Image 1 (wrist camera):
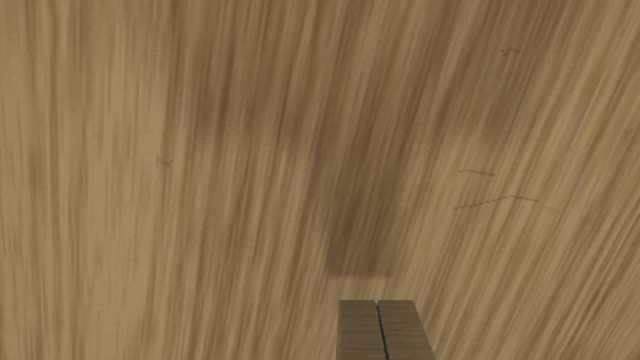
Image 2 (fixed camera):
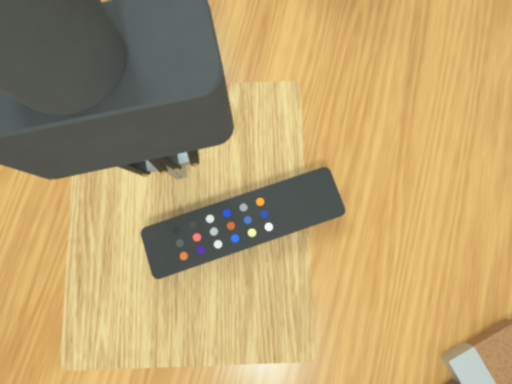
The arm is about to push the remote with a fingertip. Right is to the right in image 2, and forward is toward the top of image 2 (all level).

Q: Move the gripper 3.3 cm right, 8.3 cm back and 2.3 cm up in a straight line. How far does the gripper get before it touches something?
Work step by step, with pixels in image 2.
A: Path of the gripper's tip: (180, 170) to (210, 261)
Height above the table: 1.5 cm to 3.7 cm
Nothing is in the way.
Answer: All the way
